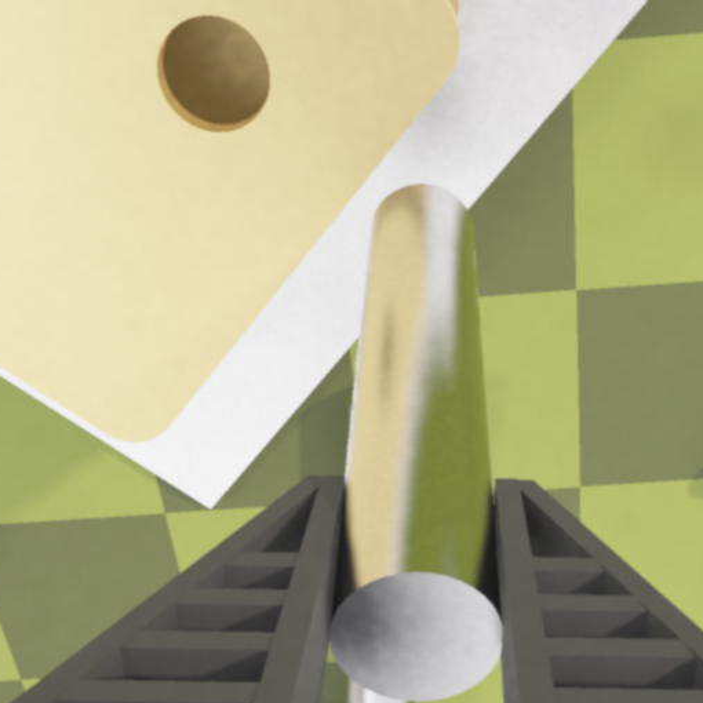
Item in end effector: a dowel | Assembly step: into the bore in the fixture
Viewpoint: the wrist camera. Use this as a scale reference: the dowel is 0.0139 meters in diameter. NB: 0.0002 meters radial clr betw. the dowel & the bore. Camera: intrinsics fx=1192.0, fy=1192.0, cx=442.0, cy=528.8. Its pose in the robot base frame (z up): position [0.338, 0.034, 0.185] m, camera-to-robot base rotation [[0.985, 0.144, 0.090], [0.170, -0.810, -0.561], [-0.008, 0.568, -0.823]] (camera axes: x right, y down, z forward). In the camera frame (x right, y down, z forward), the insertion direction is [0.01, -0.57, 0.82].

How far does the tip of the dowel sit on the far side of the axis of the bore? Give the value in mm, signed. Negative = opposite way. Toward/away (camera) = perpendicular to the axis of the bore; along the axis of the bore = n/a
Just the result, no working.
10.2
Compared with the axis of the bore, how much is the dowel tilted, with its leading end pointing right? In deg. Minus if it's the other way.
-2
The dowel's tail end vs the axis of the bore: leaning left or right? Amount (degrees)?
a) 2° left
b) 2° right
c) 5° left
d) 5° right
b
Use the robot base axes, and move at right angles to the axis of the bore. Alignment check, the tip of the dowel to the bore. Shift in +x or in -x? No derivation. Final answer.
-x
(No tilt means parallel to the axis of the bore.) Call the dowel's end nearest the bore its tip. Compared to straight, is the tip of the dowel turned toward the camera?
Yes
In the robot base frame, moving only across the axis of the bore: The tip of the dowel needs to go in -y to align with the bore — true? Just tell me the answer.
No
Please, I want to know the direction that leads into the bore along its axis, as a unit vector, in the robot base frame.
[0.00, 0.00, -1.00]
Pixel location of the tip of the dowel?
(421, 233)
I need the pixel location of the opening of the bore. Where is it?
(213, 75)
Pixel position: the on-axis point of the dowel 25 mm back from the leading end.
(420, 320)
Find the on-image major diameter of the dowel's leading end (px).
104
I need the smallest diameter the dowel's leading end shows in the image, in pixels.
98
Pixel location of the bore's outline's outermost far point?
(201, 129)
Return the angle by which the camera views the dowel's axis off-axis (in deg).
23
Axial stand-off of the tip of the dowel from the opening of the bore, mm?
1.6 mm
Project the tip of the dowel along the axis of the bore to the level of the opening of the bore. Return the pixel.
(422, 229)
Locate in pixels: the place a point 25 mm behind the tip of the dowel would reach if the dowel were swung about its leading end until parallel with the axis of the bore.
(417, 312)
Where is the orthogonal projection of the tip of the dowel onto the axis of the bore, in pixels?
(211, 78)
